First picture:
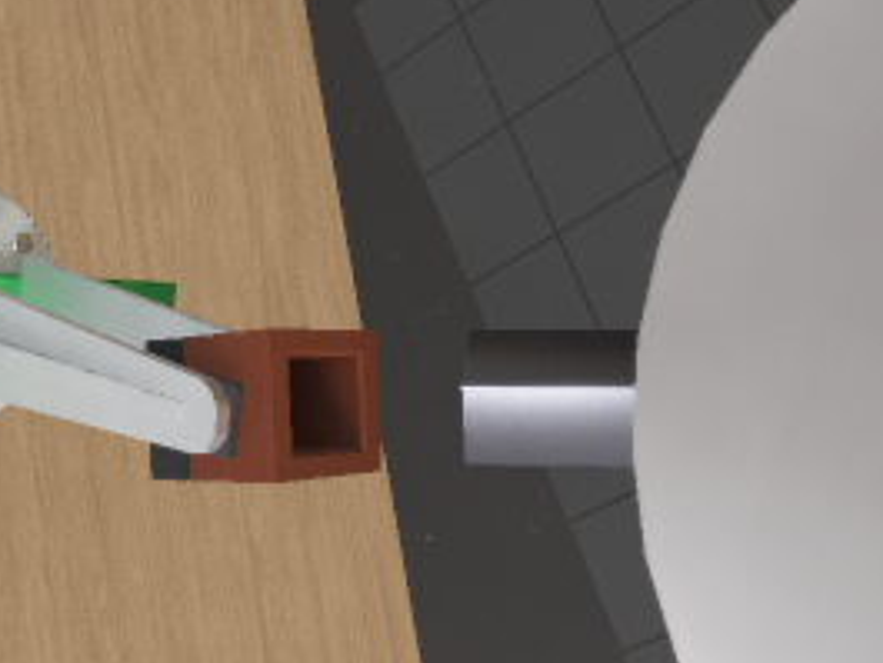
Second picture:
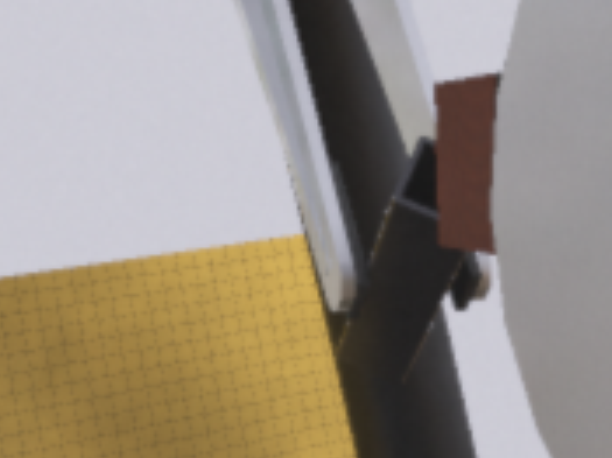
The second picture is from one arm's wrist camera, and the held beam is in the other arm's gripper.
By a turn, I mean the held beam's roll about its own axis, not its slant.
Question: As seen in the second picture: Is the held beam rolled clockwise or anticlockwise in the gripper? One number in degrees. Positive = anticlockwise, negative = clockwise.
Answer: -33
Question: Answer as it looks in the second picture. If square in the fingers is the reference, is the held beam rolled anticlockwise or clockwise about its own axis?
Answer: Clockwise
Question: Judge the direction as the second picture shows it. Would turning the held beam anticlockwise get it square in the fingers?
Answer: Yes
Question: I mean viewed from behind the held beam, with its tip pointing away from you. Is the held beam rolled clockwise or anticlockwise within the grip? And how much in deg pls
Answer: Anticlockwise, 33°
